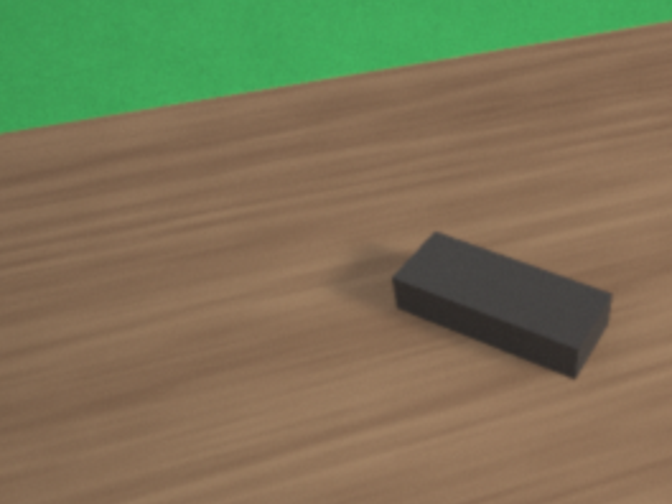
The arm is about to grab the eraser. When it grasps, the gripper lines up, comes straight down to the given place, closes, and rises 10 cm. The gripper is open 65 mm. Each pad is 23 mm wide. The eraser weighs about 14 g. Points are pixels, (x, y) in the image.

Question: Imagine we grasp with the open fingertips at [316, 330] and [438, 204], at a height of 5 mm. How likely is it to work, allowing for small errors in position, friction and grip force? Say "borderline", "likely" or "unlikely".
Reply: borderline
